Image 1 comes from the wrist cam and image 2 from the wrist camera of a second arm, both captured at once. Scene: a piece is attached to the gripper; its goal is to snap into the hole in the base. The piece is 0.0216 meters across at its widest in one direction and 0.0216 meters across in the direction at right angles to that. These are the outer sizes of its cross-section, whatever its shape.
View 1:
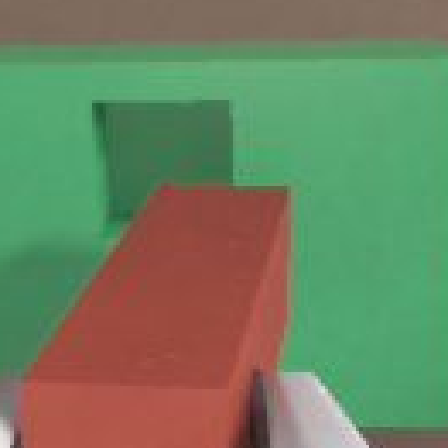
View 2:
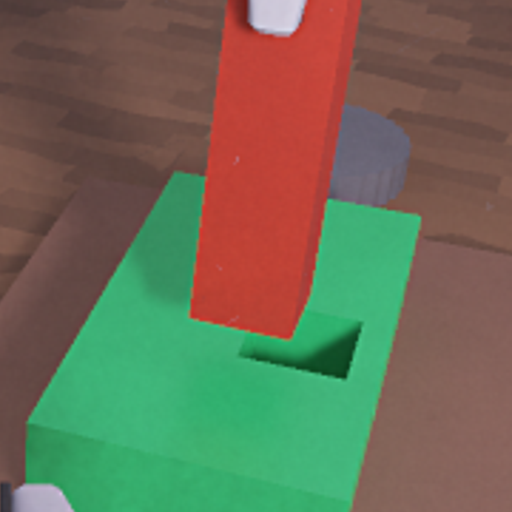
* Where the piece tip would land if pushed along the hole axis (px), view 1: [226, 230]
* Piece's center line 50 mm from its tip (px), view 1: [181, 348]
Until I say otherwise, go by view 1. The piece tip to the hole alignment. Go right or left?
Left
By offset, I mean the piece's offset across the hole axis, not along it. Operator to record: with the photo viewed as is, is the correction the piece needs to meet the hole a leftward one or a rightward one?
Leftward
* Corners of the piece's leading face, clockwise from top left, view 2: [214, 274], [310, 294], [290, 340], [188, 318]
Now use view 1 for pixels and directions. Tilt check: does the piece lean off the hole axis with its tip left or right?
Right
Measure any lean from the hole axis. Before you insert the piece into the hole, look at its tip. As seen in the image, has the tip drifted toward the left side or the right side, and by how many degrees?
The right side, 5 degrees
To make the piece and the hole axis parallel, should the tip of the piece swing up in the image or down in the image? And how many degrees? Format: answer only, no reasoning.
0 degrees
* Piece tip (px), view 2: [250, 306]
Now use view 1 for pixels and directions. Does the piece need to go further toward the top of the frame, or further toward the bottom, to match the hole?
Further toward the top
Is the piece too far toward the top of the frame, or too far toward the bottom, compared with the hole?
Too far toward the bottom
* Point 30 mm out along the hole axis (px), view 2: [321, 222]
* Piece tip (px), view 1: [224, 249]
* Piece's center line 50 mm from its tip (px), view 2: [283, 83]
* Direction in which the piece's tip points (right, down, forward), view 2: [-0.03, 0.86, 0.51]
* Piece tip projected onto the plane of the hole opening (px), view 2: [244, 354]
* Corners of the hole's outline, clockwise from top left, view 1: [91, 102], [231, 100], [233, 237], [97, 238]
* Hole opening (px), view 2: [301, 338]
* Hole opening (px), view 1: [163, 170]
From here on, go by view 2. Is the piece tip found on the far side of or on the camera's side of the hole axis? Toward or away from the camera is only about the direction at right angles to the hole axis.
Camera's side
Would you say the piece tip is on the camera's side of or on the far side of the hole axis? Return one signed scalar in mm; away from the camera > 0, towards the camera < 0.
-9.4
